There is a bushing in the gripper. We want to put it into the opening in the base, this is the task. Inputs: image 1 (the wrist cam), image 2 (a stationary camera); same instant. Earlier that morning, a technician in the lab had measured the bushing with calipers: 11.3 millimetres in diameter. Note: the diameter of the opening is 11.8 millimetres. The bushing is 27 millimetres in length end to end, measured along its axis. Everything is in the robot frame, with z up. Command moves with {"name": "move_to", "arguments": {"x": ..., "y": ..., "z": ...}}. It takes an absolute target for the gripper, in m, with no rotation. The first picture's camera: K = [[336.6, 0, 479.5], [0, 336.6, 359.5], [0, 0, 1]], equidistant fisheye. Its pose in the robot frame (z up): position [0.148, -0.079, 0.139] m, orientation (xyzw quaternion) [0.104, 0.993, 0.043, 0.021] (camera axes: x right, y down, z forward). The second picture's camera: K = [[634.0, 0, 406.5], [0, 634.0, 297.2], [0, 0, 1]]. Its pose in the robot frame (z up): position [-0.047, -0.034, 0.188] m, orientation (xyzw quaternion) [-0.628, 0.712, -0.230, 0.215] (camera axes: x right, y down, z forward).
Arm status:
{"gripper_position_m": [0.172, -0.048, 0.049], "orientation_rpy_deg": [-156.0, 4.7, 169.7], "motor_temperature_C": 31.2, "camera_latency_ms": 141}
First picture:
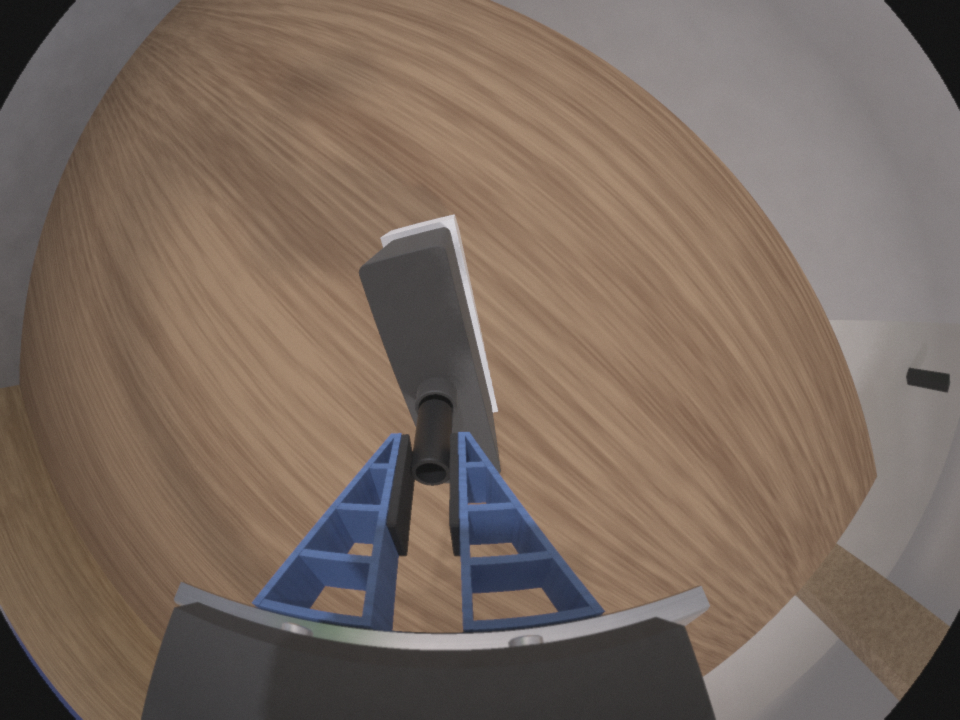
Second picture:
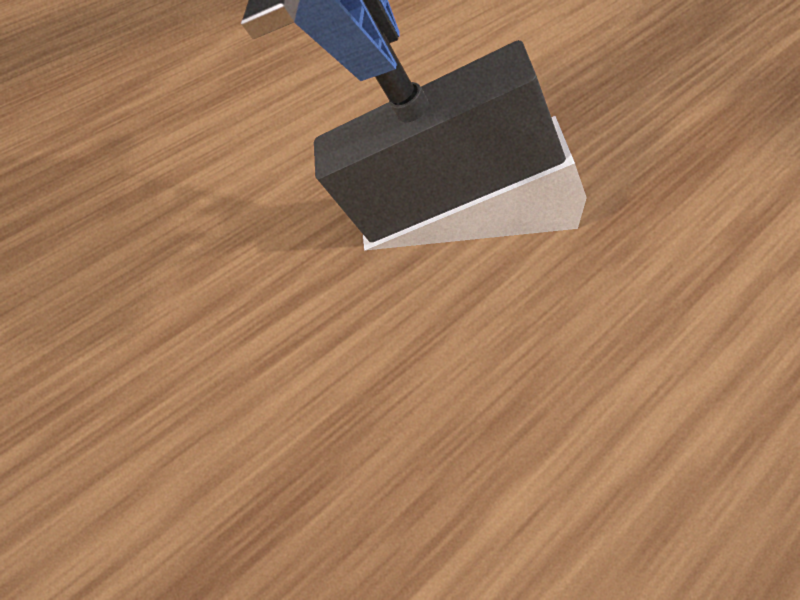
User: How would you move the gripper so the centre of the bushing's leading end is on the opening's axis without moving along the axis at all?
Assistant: {"name": "move_to", "arguments": {"x": 0.172, "y": -0.049, "z": 0.049}}

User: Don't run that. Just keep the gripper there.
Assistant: {"name": "move_to", "arguments": {"x": 0.172, "y": -0.048, "z": 0.049}}

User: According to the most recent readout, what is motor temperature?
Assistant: 31.2 C
